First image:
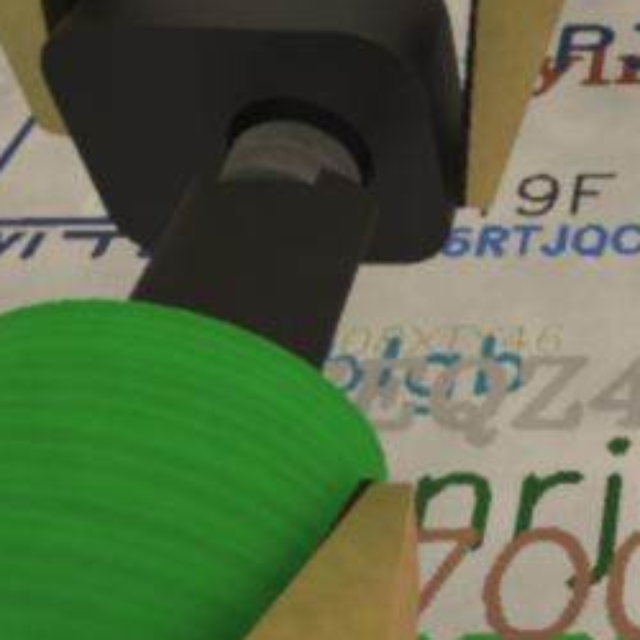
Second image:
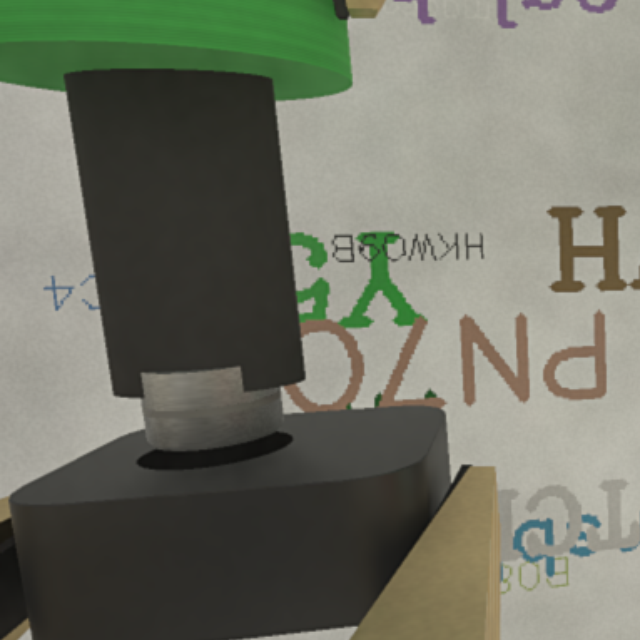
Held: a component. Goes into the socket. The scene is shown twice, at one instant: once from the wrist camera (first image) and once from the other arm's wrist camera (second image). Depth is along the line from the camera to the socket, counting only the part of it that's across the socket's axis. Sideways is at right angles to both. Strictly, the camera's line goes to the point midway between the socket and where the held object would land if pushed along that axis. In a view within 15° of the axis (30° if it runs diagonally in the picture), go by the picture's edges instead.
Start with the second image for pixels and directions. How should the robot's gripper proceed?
It's lined up and straight, so guide it straight in.
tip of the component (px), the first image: (298, 170)
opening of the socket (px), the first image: (300, 156)
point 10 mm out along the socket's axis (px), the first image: (276, 212)
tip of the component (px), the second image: (218, 433)
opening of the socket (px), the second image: (218, 448)
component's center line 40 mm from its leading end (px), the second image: (172, 86)
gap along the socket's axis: 2 mm
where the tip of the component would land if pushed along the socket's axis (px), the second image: (220, 447)
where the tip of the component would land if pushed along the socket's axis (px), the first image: (302, 160)
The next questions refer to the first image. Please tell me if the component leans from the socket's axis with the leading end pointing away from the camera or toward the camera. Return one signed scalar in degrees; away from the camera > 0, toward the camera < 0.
0.9
